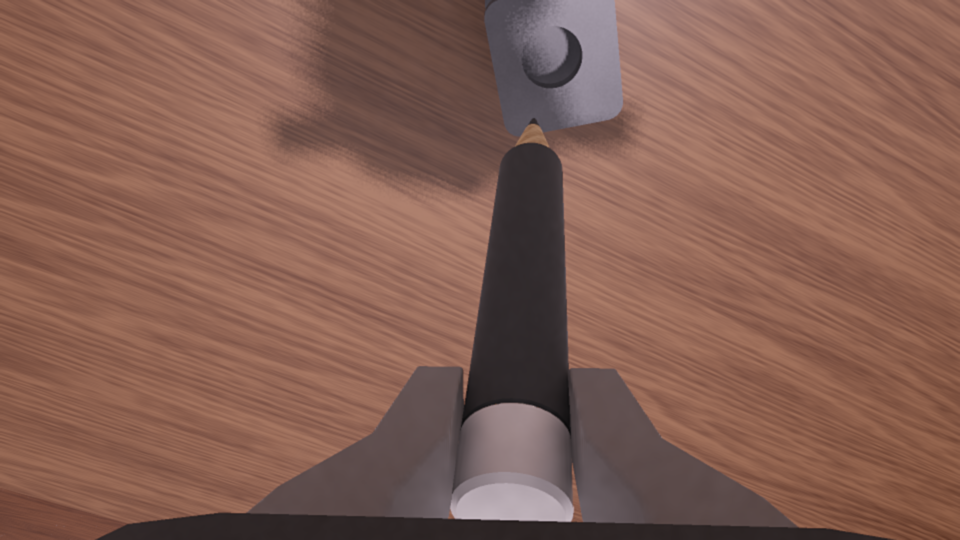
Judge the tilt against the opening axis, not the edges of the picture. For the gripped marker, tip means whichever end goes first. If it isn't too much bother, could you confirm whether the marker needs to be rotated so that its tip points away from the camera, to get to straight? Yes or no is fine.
Yes
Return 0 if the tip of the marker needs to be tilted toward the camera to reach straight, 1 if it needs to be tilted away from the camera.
1
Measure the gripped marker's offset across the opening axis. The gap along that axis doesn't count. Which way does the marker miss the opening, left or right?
left
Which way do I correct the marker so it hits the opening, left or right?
right
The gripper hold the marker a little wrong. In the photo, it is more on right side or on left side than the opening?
Left side
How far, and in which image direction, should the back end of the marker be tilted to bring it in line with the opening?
6° to the right
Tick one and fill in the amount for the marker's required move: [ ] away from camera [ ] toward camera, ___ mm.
Toward camera, 14 mm
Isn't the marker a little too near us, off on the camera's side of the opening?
No
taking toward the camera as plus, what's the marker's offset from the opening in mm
-14 mm
